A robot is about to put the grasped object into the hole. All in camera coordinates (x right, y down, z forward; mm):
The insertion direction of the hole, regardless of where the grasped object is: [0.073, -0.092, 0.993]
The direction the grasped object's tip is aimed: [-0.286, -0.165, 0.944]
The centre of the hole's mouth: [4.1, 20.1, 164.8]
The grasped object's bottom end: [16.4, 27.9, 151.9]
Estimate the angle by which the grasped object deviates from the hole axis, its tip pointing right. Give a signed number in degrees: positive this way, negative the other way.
-20.8
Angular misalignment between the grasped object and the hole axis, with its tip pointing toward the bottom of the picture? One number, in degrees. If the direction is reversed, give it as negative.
-4.4
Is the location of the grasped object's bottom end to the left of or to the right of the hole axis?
right
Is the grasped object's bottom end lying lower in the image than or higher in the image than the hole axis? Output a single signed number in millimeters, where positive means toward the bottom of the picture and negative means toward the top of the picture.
+6.6
